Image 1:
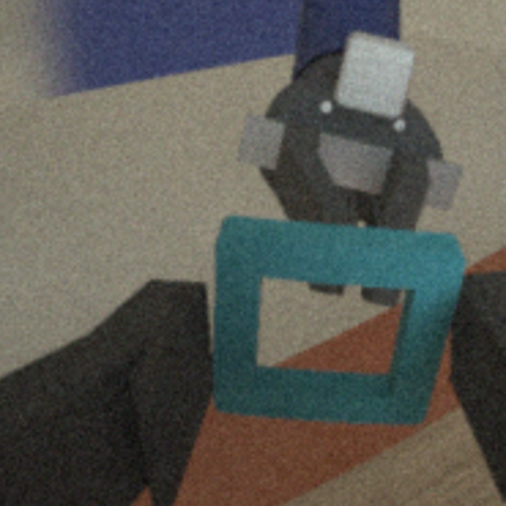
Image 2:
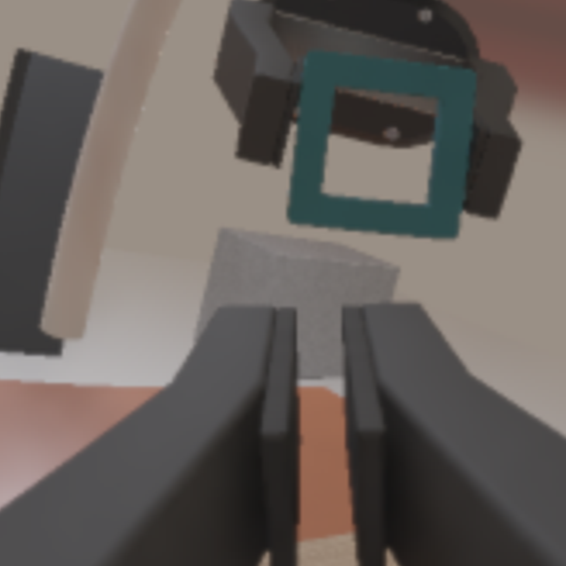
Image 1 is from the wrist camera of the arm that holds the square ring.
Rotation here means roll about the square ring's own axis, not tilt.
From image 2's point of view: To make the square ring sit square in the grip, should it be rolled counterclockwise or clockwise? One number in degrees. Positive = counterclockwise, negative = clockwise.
-7.3

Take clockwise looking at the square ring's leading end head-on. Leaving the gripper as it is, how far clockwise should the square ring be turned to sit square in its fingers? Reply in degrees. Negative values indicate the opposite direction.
7.3

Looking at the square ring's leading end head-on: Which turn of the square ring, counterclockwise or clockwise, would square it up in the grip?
clockwise

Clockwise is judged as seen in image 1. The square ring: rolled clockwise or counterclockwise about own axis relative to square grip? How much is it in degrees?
clockwise, 7.3 degrees
